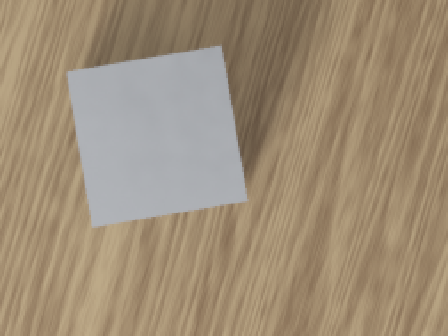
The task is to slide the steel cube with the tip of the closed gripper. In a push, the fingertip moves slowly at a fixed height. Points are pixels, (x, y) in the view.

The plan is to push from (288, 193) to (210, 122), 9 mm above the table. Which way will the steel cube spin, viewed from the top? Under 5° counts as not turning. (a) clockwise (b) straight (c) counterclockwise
c
